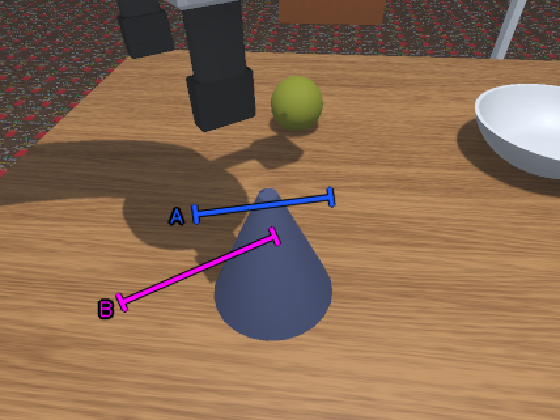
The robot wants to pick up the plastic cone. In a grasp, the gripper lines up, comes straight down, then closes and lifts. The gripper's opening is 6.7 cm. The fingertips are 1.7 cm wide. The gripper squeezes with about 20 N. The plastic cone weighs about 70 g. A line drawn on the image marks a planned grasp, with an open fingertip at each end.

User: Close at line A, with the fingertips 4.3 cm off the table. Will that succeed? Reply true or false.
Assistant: false
